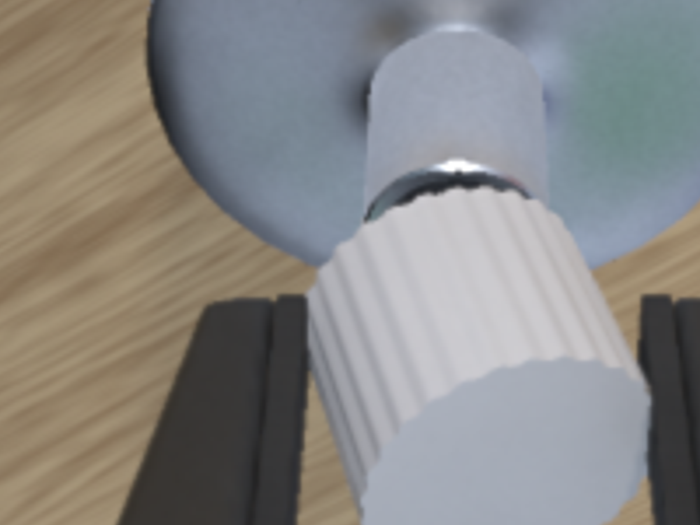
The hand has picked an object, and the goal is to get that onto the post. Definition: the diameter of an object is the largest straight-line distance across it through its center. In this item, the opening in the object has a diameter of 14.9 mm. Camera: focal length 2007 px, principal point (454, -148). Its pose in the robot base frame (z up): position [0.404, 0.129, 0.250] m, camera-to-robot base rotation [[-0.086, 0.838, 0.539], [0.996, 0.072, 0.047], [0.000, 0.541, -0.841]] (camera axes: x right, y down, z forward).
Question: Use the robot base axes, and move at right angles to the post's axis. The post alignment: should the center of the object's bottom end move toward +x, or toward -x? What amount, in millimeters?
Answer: 2 mm +x
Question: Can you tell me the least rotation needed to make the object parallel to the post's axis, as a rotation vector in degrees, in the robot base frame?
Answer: [17, 1, 0]
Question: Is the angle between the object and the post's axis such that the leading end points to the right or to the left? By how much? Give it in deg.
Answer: 17° left
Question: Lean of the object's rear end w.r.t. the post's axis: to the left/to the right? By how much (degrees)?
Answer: 17° right
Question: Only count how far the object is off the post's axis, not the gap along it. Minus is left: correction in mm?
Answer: 1 mm
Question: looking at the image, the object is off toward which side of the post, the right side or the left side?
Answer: the left side
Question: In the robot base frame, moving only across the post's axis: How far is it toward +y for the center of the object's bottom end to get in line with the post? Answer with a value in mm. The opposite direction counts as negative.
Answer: 1
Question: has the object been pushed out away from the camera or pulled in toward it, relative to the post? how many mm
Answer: pulled in toward the camera, 2 mm
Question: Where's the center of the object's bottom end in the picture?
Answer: (441, 298)
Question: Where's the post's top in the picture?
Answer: (456, 237)
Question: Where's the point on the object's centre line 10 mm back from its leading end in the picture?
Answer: (484, 402)
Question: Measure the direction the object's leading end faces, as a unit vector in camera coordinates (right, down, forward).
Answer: [-0.30, -0.53, 0.80]
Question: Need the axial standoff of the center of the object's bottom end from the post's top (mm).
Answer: 8
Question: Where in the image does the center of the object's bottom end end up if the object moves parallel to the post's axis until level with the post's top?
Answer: (441, 218)
